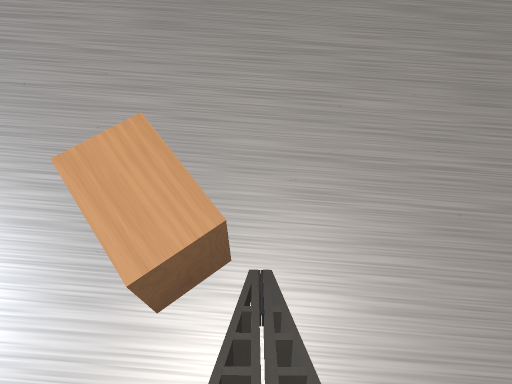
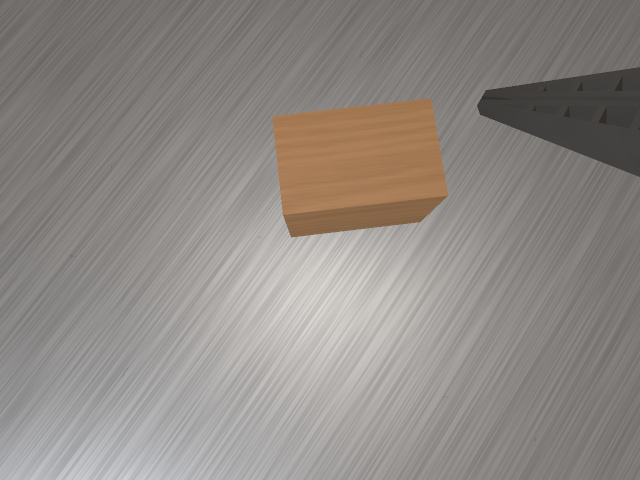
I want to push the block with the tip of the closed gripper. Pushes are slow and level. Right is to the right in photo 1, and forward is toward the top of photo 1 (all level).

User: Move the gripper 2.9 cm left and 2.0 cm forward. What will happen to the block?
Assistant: It slides along with almost no turn.

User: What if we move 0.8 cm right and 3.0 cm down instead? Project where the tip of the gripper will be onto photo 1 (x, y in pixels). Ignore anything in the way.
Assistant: (276, 296)

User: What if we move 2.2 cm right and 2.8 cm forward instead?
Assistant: (318, 204)

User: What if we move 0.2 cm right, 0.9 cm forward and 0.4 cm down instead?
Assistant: (265, 255)

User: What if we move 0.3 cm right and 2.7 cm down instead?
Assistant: (267, 294)

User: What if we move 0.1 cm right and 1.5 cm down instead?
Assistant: (260, 286)

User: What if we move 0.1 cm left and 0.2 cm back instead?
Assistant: (257, 280)

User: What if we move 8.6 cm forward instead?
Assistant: (259, 89)
